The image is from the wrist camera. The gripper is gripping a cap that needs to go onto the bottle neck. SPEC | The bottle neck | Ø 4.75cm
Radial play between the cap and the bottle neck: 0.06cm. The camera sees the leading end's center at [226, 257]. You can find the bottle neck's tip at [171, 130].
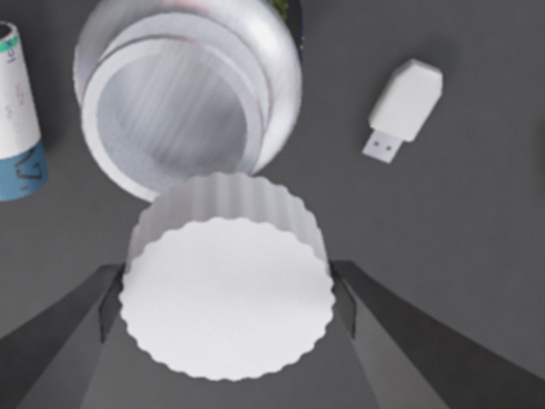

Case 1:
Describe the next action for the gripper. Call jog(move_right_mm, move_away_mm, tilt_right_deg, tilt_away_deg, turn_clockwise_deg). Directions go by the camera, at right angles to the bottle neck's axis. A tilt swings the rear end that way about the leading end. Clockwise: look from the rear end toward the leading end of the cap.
jog(-22.5, -30.5, -6, 3, 0)
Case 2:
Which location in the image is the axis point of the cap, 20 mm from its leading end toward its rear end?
[227, 304]
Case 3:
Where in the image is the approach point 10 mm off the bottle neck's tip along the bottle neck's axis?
[164, 148]
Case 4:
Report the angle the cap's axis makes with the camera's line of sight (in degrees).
37°
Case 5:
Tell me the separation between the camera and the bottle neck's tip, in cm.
15.7 cm
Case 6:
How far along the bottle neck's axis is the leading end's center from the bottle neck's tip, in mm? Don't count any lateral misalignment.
6.0 mm
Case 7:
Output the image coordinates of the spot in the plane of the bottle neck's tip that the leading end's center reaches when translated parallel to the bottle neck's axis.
[228, 244]
